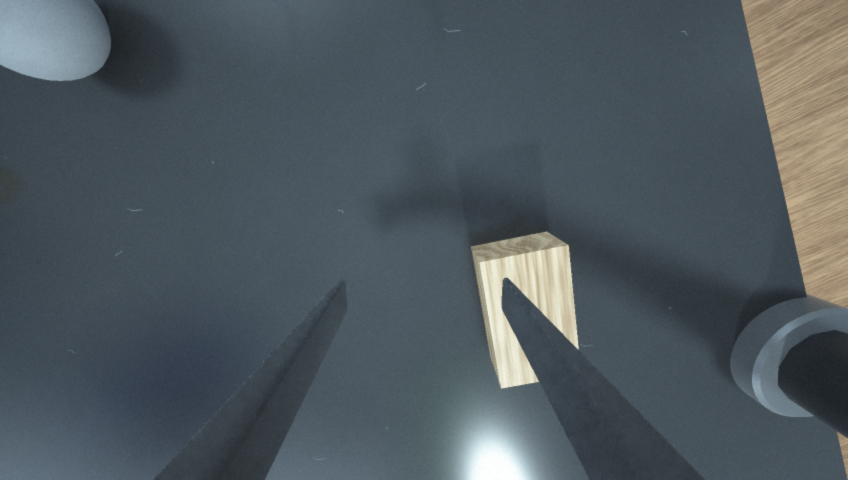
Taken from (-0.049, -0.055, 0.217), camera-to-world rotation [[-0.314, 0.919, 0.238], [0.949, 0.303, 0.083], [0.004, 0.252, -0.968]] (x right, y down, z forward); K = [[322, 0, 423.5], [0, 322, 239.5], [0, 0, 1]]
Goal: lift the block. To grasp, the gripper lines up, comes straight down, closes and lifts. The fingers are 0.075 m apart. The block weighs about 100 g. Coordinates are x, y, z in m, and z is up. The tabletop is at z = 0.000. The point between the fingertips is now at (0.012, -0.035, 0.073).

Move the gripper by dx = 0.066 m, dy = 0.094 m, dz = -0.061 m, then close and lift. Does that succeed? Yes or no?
No

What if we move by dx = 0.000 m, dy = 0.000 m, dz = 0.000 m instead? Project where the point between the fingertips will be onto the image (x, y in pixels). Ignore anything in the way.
(424, 293)

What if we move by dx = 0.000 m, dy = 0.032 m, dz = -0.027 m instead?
(477, 290)

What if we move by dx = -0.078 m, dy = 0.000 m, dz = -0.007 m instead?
(479, 133)

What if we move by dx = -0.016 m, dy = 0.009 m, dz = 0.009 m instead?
(454, 275)

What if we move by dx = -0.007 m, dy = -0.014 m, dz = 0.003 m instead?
(401, 275)

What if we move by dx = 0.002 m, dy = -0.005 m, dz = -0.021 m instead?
(413, 279)

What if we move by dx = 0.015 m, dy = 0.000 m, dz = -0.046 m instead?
(416, 285)

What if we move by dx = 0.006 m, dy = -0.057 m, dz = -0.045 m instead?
(331, 244)
